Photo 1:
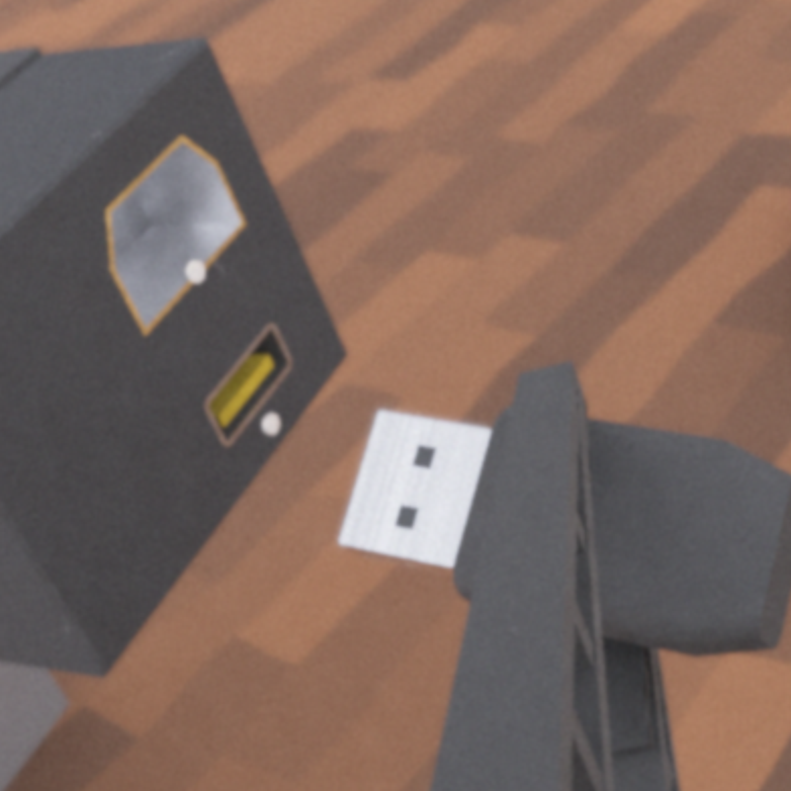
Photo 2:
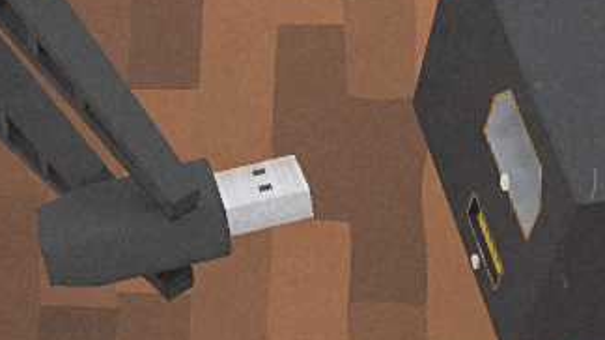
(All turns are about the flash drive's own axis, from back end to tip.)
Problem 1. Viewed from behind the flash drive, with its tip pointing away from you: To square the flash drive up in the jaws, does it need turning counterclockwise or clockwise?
Clockwise
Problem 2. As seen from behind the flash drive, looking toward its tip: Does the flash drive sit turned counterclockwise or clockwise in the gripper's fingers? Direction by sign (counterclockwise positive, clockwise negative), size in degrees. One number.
30.8
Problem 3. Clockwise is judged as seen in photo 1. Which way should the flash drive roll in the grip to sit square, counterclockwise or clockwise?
Clockwise
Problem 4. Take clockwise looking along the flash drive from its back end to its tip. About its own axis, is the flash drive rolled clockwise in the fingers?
No
